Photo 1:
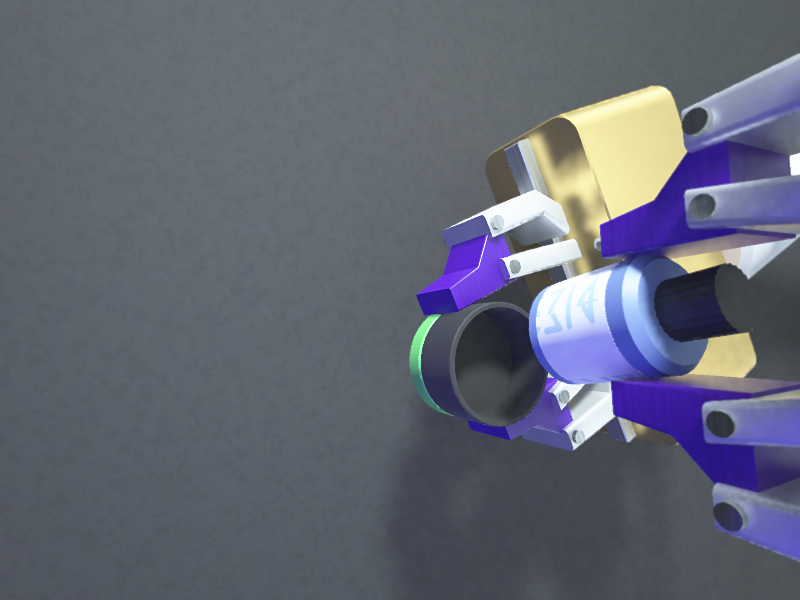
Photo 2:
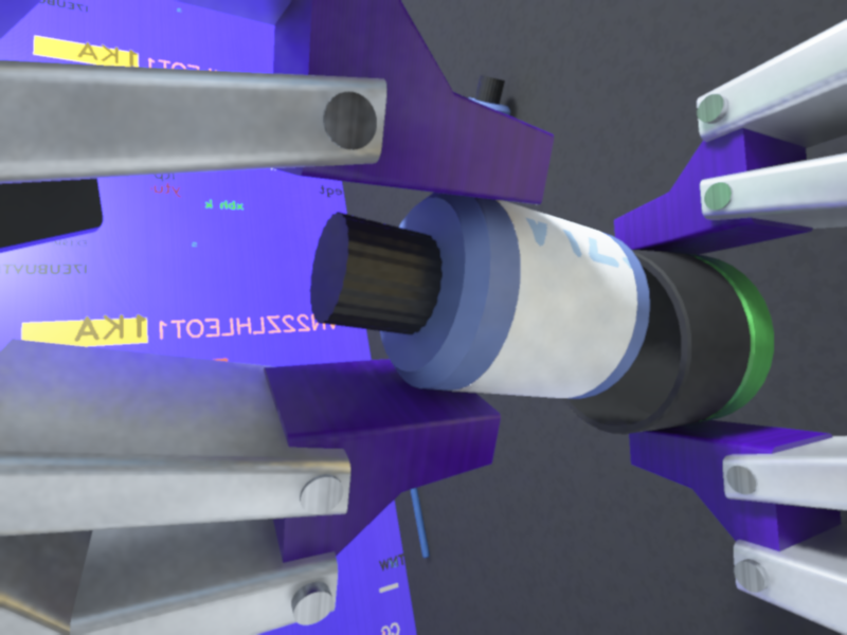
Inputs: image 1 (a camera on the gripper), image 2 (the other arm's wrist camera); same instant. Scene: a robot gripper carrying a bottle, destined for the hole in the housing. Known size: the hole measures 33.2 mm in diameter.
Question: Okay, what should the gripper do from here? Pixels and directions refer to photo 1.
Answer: Tilt the bottle's back end 8.7° toward the bottom of the picture, pivoting on its leading end. Shift the bottle 8.6 mm toward the bottom of the picture and 7.5 mm nearer to the camera. Then guide it straight in.
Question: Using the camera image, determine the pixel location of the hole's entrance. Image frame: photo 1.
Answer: (502, 363)
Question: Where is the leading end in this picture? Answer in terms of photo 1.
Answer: (562, 334)
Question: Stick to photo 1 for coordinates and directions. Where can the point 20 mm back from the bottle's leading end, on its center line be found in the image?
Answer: (627, 320)
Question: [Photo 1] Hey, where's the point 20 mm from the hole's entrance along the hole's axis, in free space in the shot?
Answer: (553, 367)
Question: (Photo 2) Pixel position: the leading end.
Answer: (583, 316)
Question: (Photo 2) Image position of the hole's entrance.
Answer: (604, 341)
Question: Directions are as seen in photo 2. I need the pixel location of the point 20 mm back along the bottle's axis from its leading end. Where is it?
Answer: (485, 297)
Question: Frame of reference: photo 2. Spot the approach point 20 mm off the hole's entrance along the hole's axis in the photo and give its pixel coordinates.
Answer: (522, 344)
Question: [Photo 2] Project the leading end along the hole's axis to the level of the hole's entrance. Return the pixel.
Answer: (648, 315)
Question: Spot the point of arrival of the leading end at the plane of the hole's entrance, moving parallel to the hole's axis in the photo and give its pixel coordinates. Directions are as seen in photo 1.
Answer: (523, 335)
